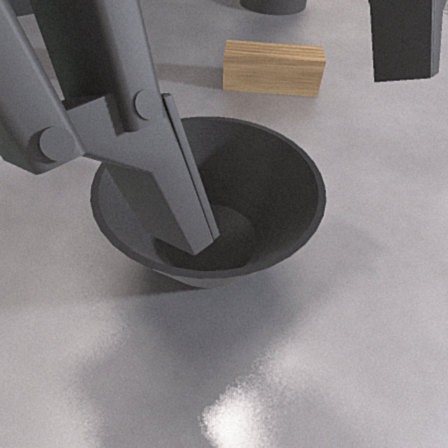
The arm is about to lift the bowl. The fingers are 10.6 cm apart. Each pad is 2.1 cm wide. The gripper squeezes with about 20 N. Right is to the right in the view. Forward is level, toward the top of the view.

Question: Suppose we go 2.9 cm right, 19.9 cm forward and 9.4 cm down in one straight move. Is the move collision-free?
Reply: No
